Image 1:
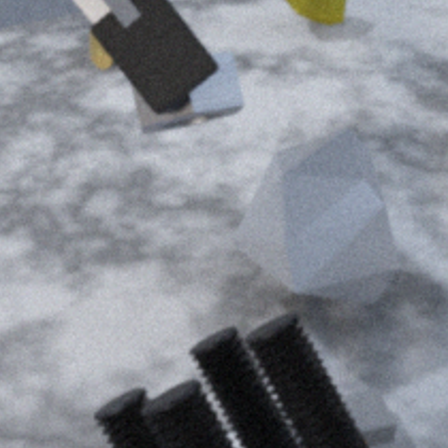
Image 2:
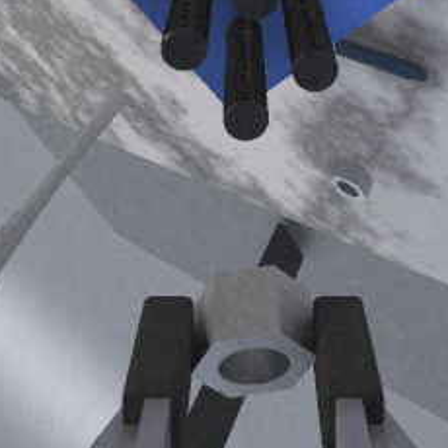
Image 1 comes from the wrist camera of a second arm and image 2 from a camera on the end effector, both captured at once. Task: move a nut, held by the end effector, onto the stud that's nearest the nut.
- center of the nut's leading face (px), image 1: [192, 121]
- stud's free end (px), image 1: [269, 326]
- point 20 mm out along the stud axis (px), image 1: [220, 234]
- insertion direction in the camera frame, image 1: [0.47, 0.88, 0.08]
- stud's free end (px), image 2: [245, 121]
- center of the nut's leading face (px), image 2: [250, 297]
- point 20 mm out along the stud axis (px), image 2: [247, 182]
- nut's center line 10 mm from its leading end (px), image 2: [254, 365]
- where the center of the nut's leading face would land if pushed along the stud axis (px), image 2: [247, 140]
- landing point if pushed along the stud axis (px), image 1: [294, 312]
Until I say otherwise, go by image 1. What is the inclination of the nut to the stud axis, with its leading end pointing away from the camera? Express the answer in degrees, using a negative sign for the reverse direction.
-1
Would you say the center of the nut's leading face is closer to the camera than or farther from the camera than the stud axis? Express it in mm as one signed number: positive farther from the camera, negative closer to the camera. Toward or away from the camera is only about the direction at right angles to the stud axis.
0
